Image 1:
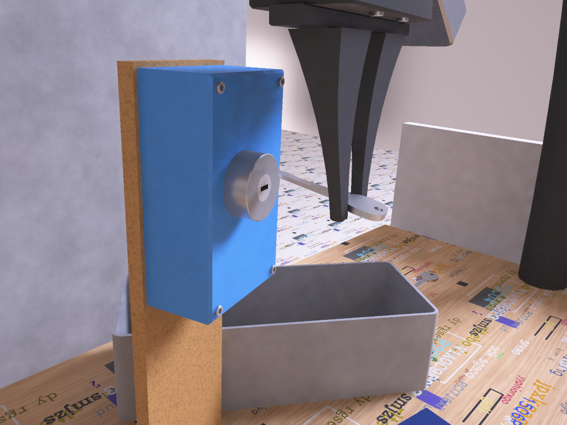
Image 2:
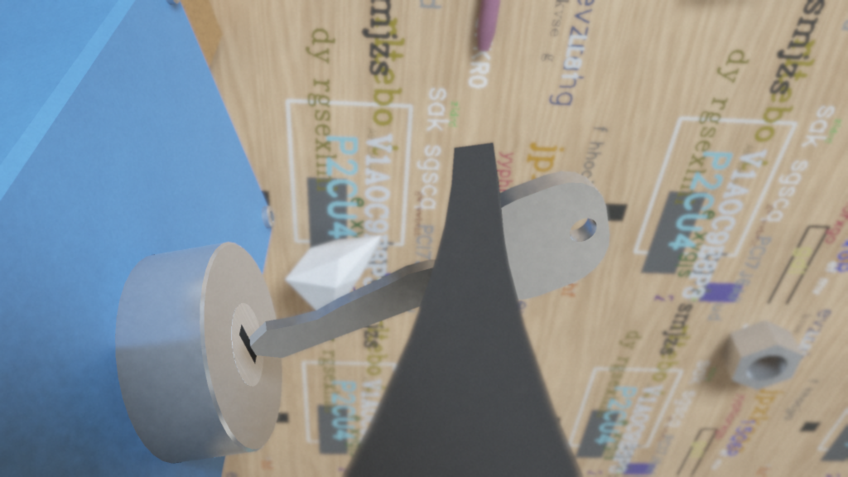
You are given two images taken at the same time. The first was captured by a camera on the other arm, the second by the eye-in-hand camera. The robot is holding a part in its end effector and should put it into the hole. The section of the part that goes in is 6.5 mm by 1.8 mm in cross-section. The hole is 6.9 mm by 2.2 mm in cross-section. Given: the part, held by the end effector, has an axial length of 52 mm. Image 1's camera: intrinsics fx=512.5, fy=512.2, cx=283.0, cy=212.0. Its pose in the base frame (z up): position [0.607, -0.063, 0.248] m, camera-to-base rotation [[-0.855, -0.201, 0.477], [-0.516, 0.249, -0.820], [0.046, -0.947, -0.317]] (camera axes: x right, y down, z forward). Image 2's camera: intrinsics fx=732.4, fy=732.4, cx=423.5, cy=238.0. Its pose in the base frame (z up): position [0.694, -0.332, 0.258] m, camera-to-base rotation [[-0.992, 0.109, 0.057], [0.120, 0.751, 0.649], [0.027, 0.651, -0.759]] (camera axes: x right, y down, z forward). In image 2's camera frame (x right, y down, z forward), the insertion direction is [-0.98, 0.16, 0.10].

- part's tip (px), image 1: (278, 172)
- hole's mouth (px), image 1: (264, 187)
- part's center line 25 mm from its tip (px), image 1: (328, 192)
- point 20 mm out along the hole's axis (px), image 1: (304, 195)
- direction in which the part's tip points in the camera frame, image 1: [-0.88, -0.37, 0.28]
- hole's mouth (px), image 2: (248, 344)
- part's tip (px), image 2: (252, 346)
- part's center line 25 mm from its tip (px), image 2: (423, 282)
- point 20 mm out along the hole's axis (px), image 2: (378, 324)
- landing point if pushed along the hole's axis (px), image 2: (225, 350)
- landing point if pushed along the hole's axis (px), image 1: (271, 171)
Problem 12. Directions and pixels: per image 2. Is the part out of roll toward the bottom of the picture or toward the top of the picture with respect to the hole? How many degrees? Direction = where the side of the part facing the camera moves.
0°
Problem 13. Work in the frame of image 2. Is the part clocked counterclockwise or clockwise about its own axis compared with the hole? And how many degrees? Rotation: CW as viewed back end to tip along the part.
0°
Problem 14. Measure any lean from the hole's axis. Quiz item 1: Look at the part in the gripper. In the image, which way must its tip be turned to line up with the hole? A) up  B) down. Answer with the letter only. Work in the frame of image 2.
A
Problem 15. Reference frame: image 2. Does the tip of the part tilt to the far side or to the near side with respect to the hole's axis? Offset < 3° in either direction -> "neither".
near side
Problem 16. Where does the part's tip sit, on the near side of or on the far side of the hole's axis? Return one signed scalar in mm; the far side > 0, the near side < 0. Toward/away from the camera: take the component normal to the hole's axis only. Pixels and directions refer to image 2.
-8.8
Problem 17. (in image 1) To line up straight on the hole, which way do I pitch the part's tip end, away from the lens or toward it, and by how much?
Away from the lens, 7°
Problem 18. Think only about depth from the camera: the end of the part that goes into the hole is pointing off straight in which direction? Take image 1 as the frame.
Toward the camera
